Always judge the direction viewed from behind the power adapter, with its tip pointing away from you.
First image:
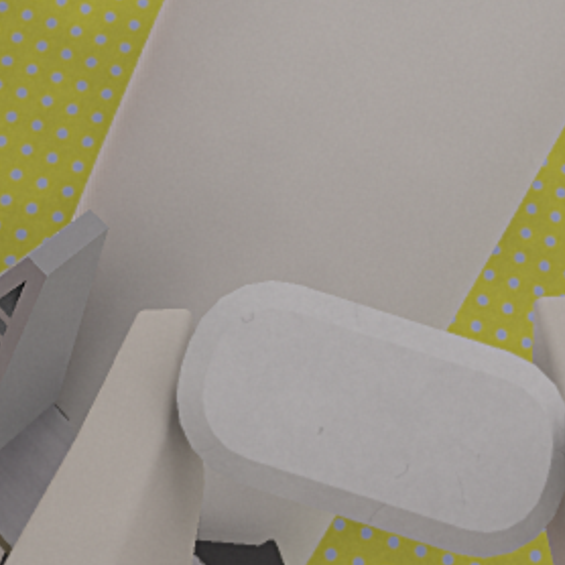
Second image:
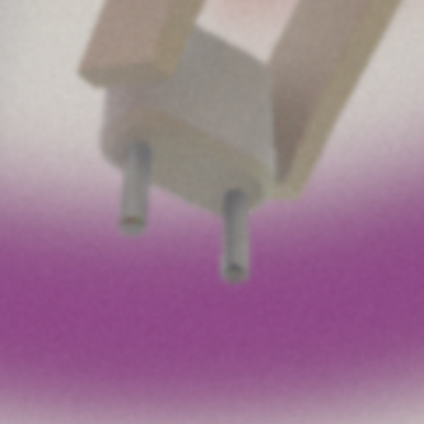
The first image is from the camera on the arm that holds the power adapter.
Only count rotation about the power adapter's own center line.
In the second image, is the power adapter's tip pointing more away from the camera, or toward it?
toward

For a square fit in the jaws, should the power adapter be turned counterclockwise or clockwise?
counterclockwise
